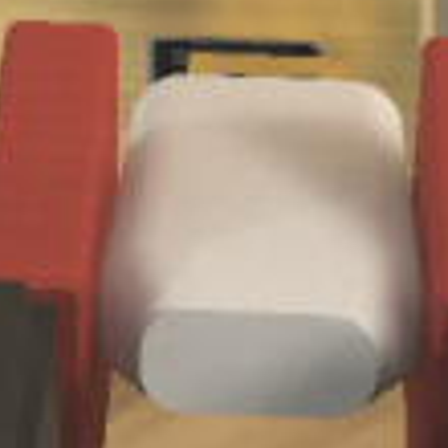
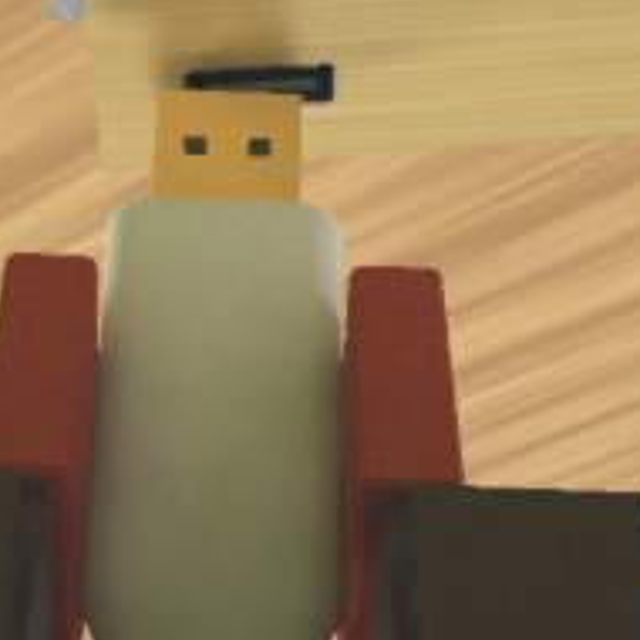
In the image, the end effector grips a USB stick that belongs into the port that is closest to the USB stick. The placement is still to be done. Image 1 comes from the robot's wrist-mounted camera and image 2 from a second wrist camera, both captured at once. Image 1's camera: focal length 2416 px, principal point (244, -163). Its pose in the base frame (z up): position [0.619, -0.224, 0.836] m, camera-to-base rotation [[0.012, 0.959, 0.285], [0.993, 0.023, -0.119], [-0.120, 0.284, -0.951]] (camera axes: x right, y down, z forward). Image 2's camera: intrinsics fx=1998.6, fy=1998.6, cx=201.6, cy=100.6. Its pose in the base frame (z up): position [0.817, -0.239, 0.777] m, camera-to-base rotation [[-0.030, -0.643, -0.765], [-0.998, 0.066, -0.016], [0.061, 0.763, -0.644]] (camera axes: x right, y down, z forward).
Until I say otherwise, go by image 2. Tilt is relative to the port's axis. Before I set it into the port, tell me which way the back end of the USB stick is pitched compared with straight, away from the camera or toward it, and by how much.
Away from the camera by 5°
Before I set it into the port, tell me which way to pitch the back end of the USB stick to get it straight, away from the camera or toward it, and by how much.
Toward the camera by 5°
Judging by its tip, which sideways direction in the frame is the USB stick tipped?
Right
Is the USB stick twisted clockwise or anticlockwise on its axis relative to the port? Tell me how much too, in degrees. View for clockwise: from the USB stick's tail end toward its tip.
2° clockwise
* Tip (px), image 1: (268, 84)
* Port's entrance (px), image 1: (233, 73)
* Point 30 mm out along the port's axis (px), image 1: (175, 251)
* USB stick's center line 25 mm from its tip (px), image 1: (264, 201)
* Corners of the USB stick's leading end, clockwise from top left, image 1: (188, 52), (350, 58), (347, 115), (187, 109)
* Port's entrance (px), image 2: (260, 87)
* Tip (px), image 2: (229, 105)
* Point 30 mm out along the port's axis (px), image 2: (292, 389)
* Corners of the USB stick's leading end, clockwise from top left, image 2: (157, 86), (301, 92), (299, 122), (158, 117)
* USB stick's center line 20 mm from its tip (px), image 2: (221, 313)
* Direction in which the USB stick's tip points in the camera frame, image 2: [0.04, -0.82, 0.57]
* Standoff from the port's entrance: 1.8 mm
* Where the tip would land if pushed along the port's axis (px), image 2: (227, 89)
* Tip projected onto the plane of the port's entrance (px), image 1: (271, 75)
